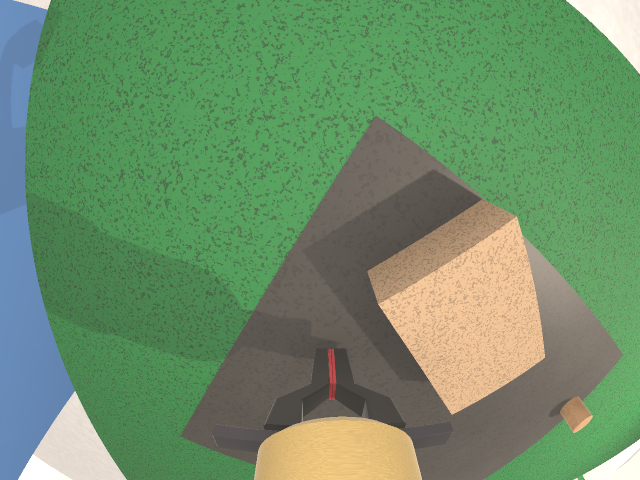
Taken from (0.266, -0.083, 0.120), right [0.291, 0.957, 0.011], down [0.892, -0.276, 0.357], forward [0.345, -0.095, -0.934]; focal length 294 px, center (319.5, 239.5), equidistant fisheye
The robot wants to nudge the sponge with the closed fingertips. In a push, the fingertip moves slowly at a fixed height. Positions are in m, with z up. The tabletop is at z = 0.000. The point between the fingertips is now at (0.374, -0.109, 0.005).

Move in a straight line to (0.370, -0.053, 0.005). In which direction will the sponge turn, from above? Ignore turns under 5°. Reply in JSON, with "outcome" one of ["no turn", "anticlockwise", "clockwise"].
{"outcome": "no turn"}

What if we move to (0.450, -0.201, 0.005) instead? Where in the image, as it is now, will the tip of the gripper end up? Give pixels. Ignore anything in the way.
(241, 443)
